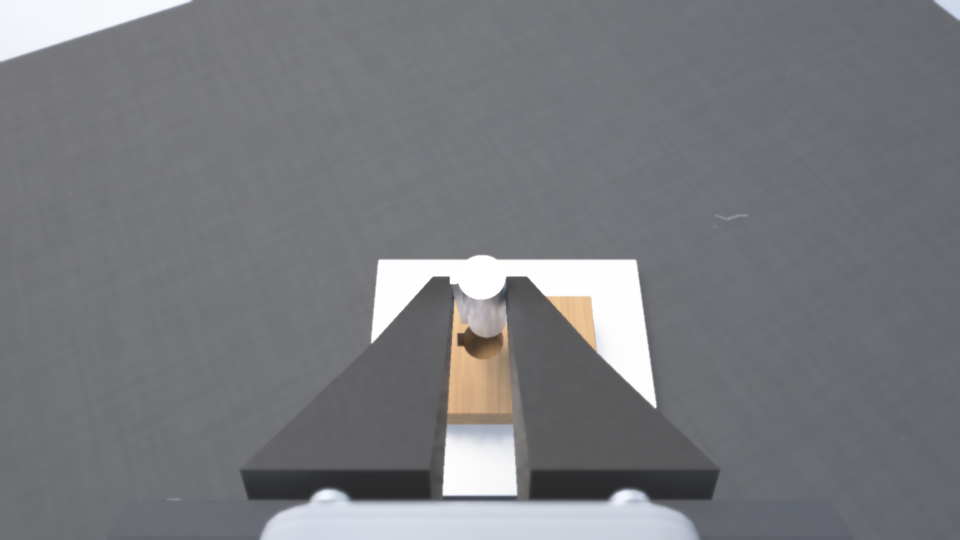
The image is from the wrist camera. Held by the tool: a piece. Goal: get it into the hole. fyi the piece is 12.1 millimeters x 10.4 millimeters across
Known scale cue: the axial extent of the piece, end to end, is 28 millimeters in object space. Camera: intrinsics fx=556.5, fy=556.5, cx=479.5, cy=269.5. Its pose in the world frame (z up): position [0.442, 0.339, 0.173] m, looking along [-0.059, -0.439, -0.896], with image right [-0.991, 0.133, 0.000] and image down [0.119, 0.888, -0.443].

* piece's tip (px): (487, 318)
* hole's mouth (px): (483, 339)
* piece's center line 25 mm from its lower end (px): (482, 282)
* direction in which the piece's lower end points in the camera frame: [0.06, 0.41, 0.91]
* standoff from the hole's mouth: 14.0 mm
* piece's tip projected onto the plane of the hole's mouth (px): (486, 336)

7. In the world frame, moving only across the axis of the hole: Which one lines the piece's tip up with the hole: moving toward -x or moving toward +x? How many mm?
+x, 1.2 mm

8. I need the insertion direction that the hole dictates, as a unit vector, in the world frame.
[0.00, 0.00, -1.00]

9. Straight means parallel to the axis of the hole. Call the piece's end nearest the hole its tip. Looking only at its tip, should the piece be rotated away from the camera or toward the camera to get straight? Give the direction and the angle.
Toward the camera, 2°

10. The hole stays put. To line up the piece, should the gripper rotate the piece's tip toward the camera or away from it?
Rotate the tip 2° toward the camera.

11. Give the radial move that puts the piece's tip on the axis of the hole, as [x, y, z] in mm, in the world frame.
[1.2, 0.9, 0.0]

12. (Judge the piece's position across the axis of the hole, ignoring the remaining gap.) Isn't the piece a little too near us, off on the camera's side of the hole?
No

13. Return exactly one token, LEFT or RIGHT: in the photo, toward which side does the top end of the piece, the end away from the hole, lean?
LEFT

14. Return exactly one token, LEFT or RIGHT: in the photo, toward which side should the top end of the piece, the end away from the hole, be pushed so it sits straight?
RIGHT
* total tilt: 4 degrees
